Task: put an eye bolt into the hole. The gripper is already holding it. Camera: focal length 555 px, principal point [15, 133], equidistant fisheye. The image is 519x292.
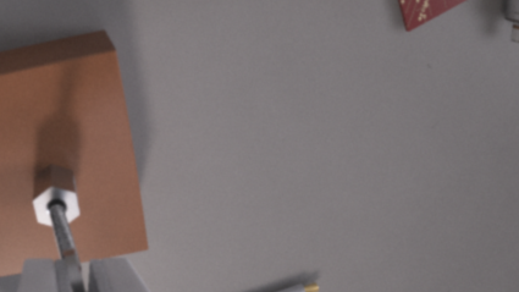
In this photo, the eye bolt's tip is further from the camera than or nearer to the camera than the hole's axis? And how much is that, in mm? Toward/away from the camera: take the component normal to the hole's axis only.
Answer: nearer, 0.2 mm
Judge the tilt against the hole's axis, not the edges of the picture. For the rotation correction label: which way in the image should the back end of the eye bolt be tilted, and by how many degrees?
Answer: Left, 7°
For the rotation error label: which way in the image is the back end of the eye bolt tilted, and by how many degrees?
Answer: Right, 7°
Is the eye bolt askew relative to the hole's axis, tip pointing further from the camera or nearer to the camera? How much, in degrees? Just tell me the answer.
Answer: nearer, 1°
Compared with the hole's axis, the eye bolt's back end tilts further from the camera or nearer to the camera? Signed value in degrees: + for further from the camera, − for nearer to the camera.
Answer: +1
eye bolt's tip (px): [56, 211]
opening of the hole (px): [56, 208]
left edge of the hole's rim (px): [47, 208]
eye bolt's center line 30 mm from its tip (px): [77, 287]
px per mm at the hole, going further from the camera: 3.5
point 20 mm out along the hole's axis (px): [58, 253]
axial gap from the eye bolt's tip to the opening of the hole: 2.3 mm
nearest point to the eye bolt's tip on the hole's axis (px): [56, 212]
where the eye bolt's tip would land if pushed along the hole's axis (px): [56, 207]
